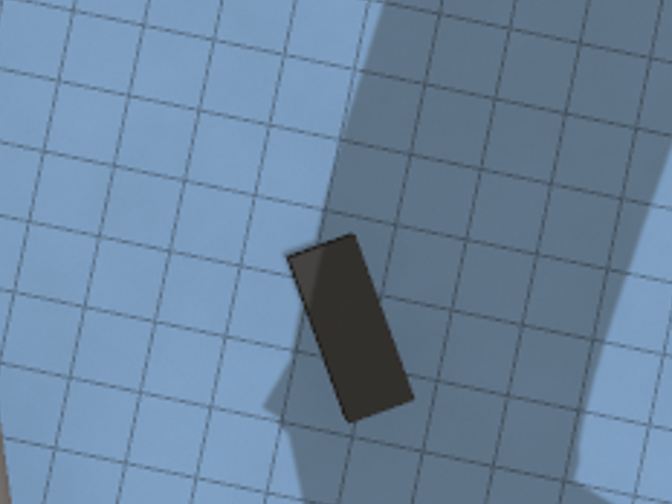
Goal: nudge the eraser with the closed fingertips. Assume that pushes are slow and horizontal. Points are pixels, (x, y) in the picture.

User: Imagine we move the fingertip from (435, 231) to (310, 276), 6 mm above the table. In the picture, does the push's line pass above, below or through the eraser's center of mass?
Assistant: Above it

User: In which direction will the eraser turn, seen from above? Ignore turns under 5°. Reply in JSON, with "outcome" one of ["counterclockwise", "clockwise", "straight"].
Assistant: {"outcome": "counterclockwise"}
